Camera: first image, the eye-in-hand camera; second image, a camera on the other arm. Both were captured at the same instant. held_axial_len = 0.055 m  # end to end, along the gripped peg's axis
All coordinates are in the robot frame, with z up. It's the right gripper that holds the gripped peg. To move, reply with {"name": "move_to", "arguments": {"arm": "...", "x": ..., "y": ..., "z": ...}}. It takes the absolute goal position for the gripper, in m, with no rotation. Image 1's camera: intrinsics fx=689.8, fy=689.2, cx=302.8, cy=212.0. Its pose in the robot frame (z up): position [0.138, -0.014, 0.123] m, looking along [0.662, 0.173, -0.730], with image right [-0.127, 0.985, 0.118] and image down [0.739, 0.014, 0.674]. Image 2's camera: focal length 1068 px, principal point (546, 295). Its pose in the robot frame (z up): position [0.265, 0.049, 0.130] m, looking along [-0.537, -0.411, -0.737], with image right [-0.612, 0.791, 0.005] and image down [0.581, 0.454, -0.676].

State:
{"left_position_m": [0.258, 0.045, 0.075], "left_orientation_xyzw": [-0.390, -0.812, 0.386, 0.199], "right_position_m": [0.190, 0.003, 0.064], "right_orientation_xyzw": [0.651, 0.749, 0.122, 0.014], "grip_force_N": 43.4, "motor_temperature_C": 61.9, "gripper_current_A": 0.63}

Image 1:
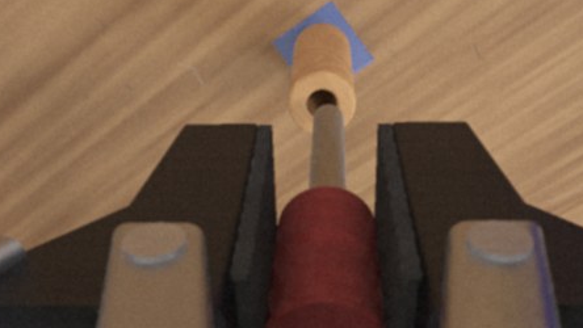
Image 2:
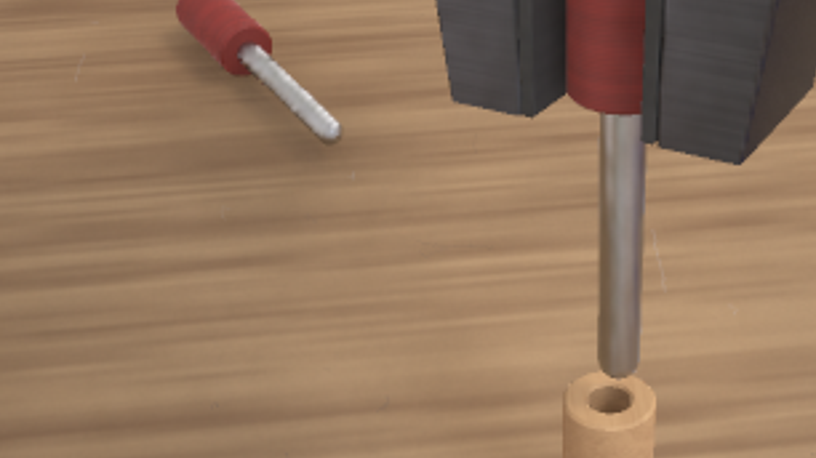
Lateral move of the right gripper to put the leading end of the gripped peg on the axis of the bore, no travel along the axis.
{"name": "move_to", "arguments": {"arm": "right", "x": 0.190, "y": 0.002, "z": 0.064}}
